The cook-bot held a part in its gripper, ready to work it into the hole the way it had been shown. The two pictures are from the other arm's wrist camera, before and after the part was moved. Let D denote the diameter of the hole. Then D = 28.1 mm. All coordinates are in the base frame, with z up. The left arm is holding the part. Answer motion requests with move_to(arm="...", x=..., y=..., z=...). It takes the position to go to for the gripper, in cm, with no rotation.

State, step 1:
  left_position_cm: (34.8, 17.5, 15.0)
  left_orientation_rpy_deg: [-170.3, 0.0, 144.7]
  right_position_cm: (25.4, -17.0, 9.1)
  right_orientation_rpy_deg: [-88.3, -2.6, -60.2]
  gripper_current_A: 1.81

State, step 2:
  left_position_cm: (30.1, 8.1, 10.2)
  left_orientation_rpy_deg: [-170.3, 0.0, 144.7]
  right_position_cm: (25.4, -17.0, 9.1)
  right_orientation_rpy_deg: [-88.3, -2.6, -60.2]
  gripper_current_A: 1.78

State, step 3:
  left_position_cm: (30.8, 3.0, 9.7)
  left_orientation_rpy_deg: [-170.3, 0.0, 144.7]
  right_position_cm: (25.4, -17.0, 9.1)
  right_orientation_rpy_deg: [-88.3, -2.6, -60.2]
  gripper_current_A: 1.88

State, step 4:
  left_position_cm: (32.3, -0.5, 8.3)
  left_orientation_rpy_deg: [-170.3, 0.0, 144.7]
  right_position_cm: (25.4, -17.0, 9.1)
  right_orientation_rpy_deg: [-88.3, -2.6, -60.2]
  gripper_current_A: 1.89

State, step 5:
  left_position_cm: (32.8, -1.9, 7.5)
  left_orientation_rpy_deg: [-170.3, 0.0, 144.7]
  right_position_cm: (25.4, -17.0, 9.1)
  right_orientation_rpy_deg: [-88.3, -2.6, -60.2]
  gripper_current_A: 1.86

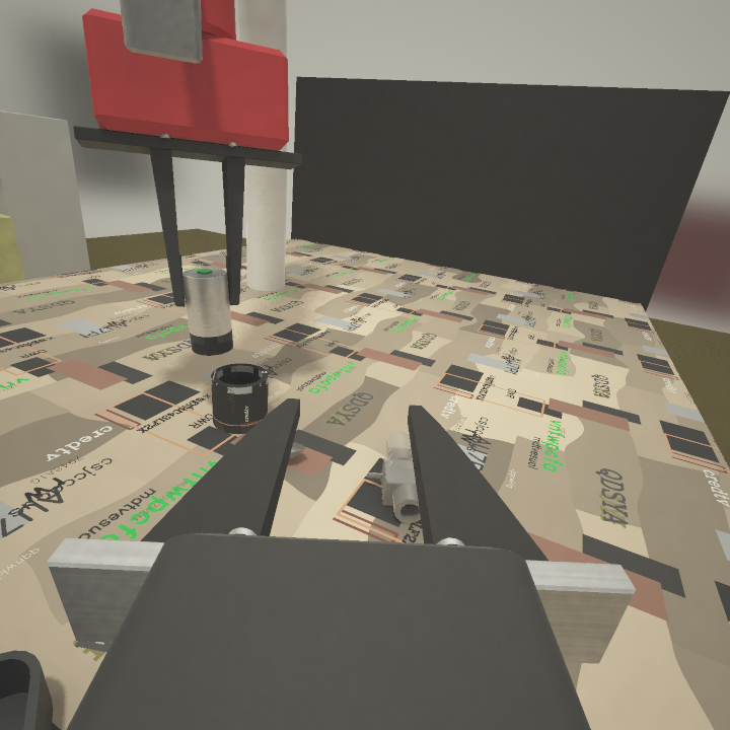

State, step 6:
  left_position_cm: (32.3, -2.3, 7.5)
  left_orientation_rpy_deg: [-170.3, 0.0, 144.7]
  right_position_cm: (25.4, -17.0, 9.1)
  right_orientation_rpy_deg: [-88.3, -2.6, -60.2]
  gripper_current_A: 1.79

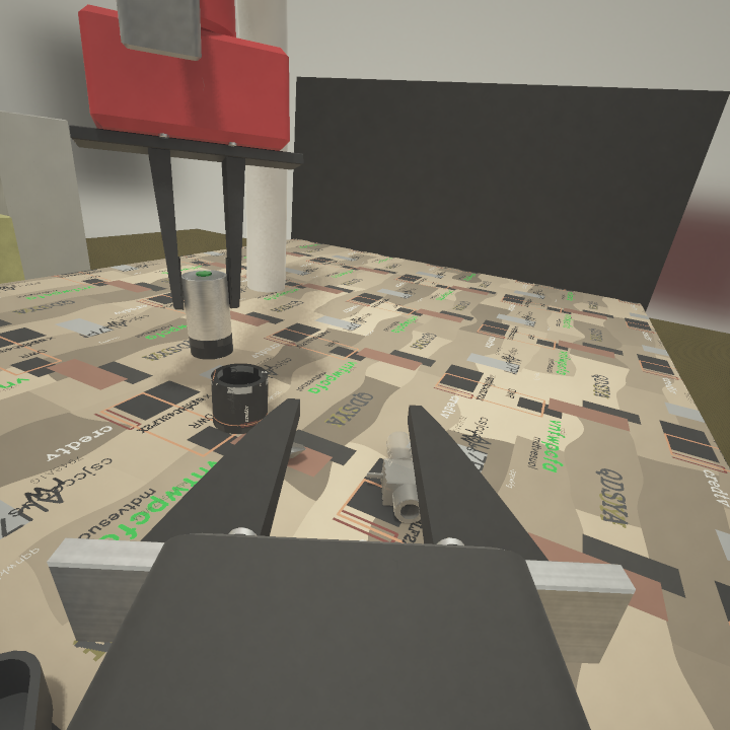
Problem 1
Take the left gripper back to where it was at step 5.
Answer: move_to(arm="left", x=32.8, y=-1.9, z=7.5)
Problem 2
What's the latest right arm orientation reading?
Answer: [-88.3, -2.6, -60.2]
